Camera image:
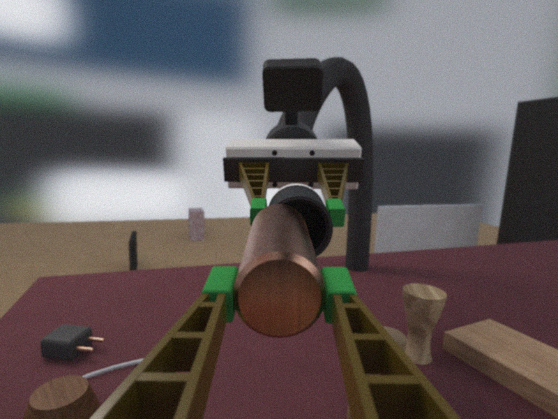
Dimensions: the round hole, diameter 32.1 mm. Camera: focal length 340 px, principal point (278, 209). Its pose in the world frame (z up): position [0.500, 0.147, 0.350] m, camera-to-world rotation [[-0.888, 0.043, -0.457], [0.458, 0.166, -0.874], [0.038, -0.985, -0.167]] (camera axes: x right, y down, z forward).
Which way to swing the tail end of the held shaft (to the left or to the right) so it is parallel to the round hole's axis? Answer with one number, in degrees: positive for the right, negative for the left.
-1

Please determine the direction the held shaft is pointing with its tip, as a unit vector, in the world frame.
[-0.45, -0.89, 0.04]

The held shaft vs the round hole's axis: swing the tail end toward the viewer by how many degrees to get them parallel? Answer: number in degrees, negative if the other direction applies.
-2

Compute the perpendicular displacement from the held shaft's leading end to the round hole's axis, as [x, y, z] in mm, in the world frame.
[-10.0, 5.3, 0.3]

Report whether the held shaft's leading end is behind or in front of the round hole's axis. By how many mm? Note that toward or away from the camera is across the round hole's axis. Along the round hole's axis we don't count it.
in front, 1 mm
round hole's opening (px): (298, 229)
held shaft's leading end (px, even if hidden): (279, 229)
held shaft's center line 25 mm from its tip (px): (279, 243)
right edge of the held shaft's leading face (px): (302, 228)
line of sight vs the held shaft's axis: 15 degrees
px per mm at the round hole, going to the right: 1.7
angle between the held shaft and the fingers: 6 degrees
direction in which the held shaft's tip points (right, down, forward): [0.00, -0.21, 0.98]
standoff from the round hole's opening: 1 mm
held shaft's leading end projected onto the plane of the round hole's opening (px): (279, 229)
